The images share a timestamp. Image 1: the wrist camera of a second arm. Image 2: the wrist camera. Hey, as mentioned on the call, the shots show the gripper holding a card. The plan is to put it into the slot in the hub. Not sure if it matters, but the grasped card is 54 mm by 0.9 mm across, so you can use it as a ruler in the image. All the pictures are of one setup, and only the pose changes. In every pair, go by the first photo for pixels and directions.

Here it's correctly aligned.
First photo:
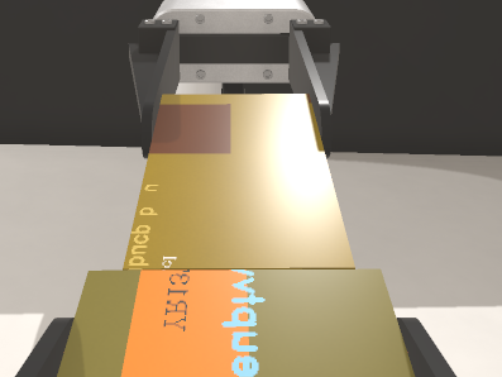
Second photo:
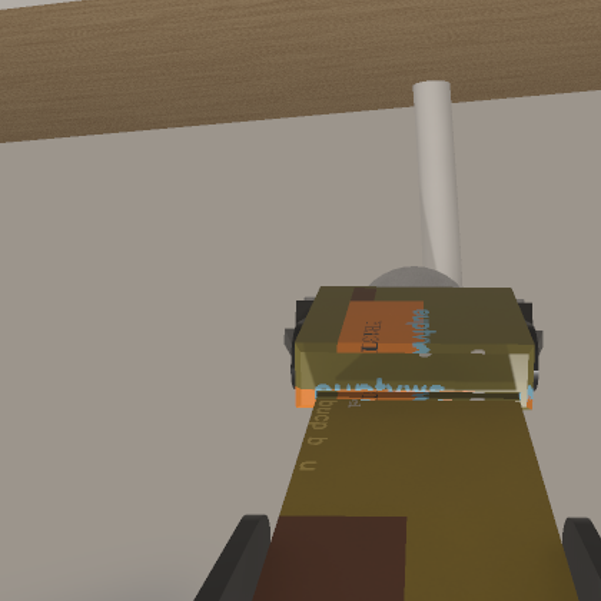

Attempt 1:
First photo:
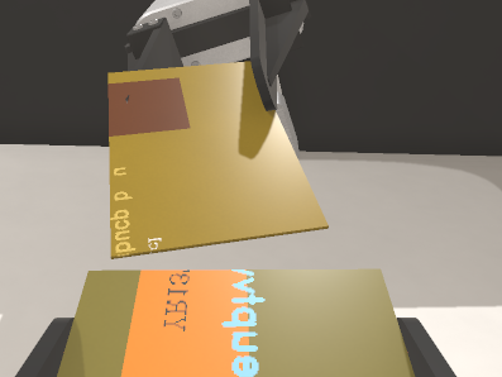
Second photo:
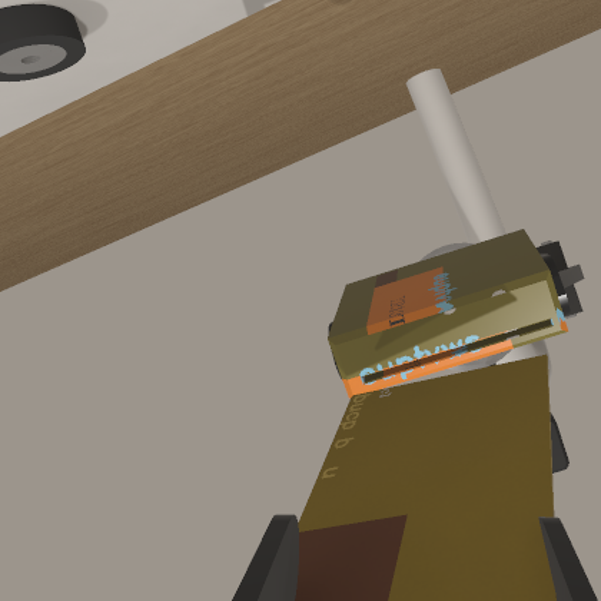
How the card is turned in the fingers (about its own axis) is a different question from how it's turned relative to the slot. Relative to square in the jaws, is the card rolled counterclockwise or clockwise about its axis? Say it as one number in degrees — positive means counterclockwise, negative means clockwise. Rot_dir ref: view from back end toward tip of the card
19.7
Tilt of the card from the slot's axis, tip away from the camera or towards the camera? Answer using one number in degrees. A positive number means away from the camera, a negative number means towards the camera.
4.9
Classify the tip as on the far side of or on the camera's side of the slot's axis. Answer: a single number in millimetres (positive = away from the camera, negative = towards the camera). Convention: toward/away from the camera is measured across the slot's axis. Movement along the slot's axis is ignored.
-1.0
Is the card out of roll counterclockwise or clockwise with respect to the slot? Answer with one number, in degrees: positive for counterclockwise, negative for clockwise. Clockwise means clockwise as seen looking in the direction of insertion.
0.5
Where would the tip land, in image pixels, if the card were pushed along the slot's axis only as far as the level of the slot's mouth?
[223, 277]

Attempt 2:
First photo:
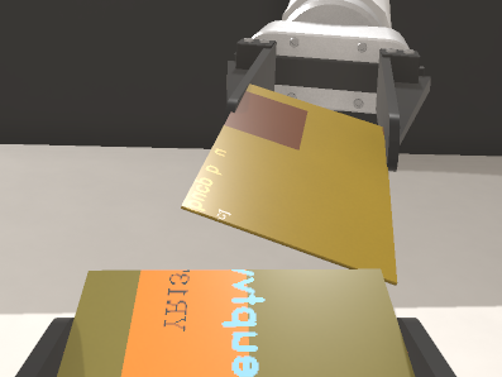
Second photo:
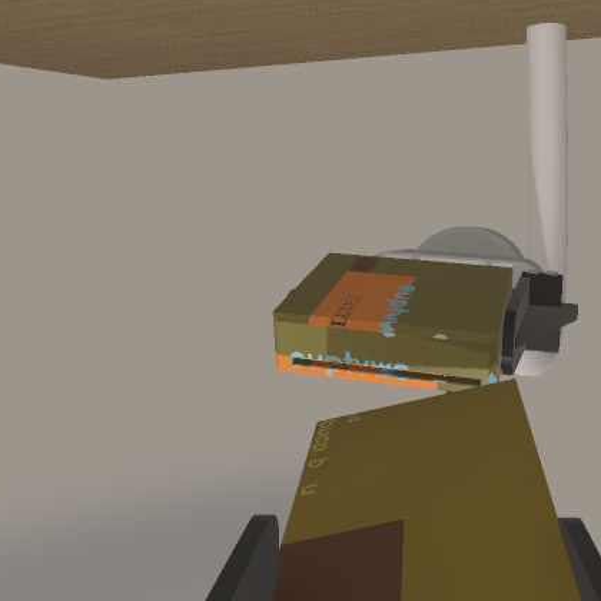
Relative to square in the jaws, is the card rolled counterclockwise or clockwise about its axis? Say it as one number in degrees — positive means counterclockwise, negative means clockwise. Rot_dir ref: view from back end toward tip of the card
13.8
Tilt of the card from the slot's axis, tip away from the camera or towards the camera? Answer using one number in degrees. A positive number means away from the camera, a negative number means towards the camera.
-6.7
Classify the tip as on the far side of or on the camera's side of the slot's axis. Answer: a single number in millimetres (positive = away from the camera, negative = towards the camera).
-1.4
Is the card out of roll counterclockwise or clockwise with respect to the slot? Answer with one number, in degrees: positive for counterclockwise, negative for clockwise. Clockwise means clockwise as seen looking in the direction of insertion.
13.8
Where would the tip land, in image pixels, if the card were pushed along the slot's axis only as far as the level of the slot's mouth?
[289, 272]
